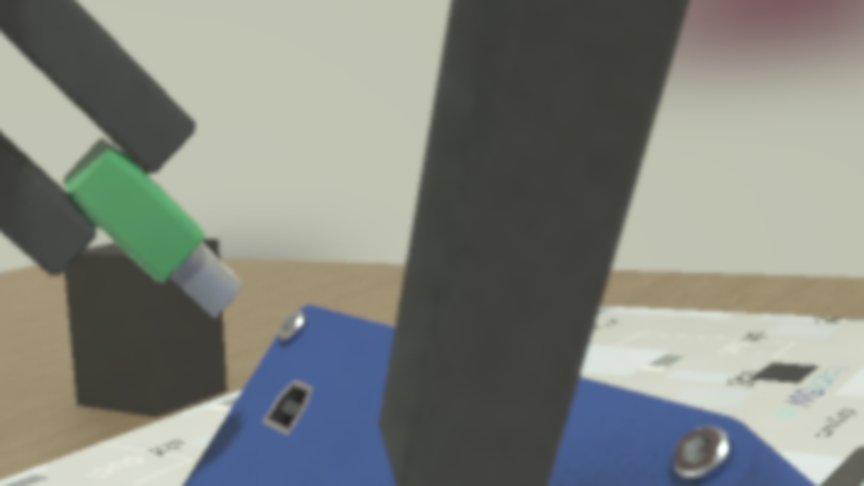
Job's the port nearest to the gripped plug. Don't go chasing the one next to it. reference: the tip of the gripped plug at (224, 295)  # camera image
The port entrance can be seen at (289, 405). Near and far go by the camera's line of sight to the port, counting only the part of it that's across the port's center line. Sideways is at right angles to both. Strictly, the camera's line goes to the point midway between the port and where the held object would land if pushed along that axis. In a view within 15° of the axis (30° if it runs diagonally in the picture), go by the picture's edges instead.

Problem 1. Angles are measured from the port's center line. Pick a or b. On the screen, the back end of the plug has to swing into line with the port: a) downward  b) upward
a
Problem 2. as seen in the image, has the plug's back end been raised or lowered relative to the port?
it's been raised.
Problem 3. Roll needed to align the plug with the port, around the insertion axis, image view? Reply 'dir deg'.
ccw 15
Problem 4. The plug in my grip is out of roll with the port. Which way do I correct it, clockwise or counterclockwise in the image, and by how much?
Counterclockwise, by 15°.
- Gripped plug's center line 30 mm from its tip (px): (102, 180)
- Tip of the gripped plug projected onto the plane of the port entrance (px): (318, 362)
